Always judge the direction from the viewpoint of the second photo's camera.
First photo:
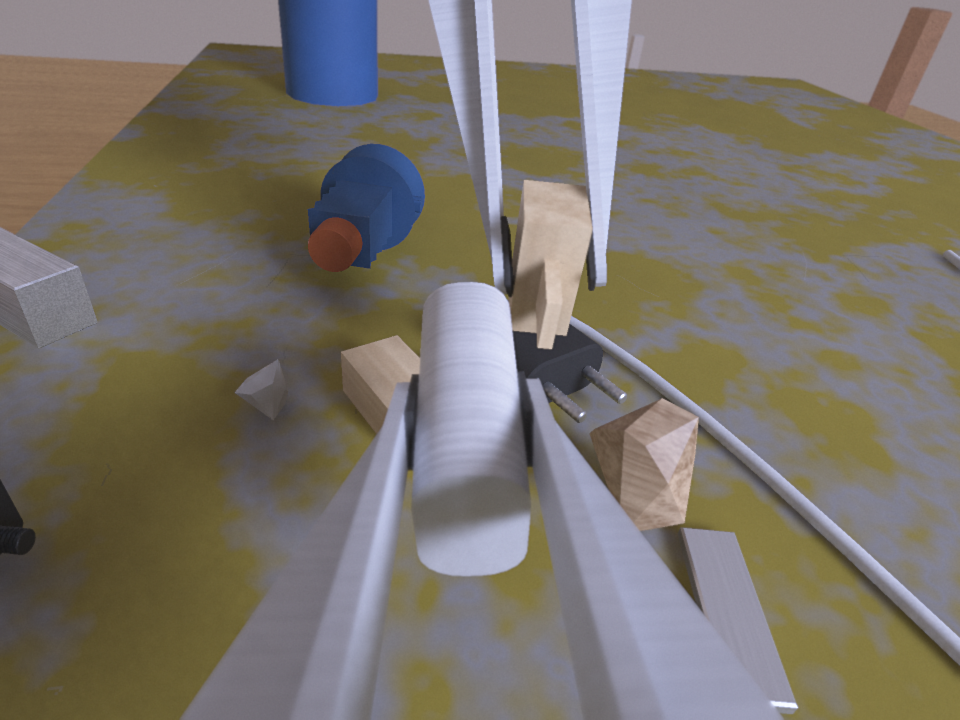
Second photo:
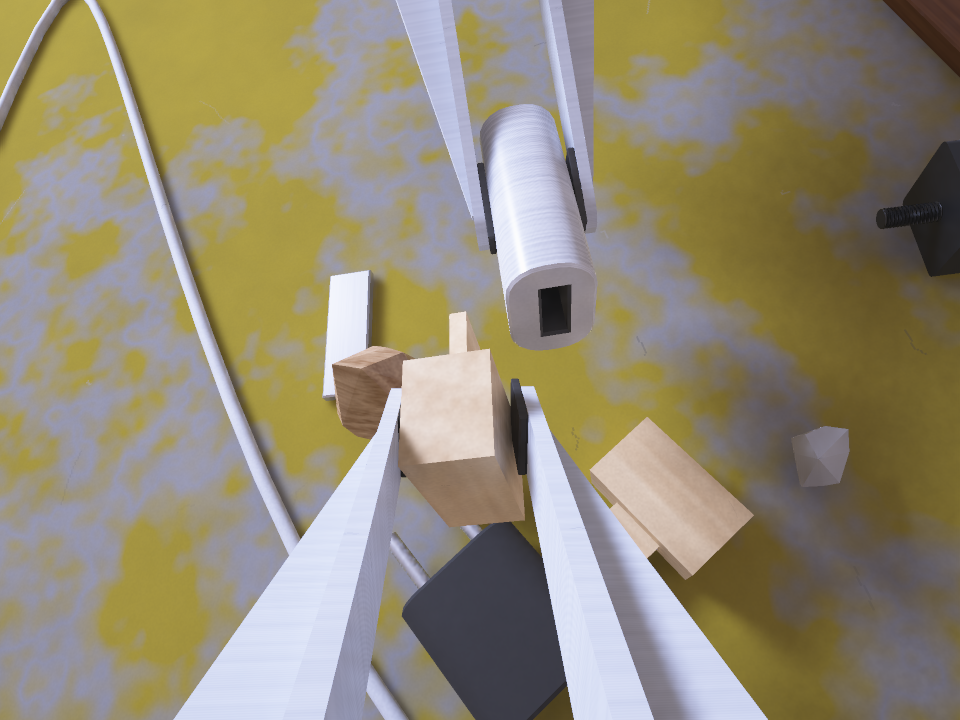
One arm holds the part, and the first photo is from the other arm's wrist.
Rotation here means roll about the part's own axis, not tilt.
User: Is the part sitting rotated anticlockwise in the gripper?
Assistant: Yes
